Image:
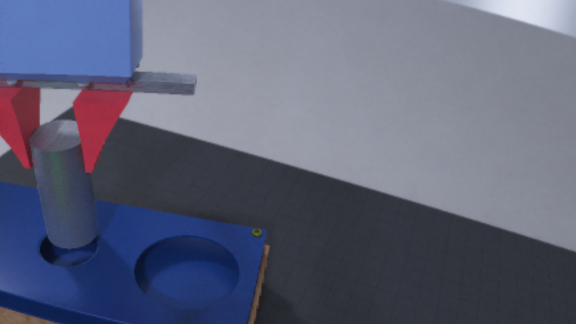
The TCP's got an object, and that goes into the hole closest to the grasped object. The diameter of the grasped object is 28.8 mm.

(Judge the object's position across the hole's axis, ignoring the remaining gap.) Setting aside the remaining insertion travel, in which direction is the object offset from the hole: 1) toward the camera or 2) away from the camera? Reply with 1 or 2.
2
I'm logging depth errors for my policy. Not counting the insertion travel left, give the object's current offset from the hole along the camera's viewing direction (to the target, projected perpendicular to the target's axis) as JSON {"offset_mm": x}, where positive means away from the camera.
{"offset_mm": 2.7}
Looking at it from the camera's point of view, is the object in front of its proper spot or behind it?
behind
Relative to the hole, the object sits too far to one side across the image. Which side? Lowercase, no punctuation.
right
